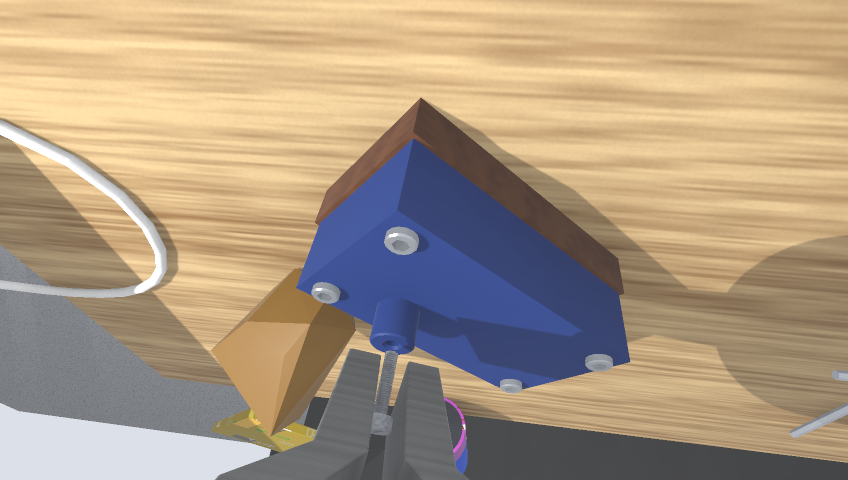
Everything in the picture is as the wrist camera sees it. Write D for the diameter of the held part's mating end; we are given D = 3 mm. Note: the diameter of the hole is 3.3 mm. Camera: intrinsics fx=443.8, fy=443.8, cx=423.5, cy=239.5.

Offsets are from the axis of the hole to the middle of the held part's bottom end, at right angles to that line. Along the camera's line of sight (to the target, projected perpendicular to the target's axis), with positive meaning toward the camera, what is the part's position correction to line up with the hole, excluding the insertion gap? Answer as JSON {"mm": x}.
{"mm": -2.3}
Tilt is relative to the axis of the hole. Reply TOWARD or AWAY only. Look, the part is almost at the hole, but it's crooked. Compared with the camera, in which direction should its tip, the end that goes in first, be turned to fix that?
AWAY
